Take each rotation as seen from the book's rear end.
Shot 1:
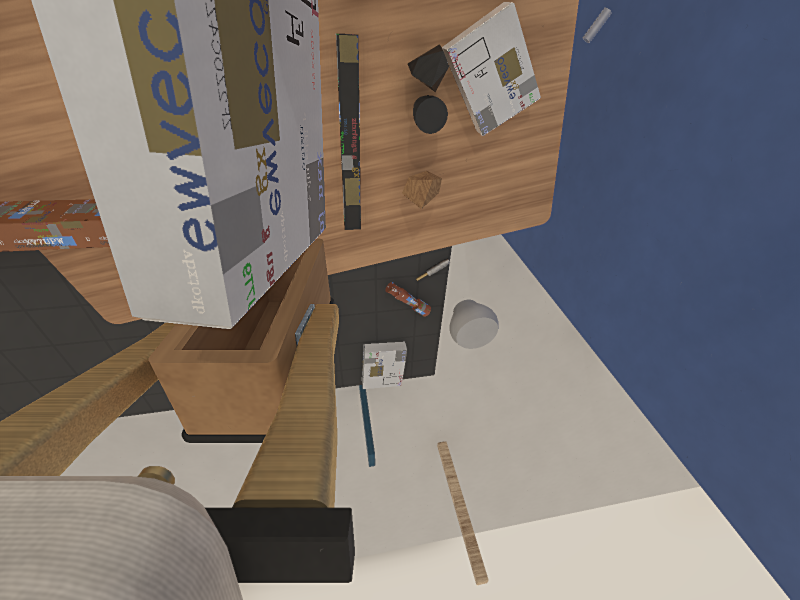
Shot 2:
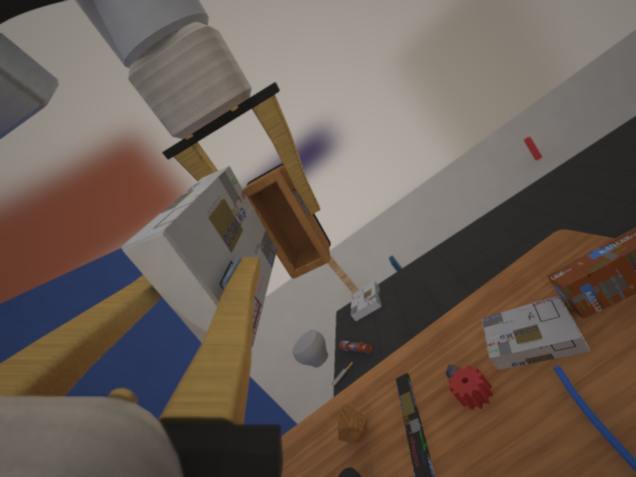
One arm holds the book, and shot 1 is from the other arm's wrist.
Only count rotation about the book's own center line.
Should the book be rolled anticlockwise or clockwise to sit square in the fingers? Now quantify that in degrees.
clockwise, 22°
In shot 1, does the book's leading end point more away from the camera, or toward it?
away
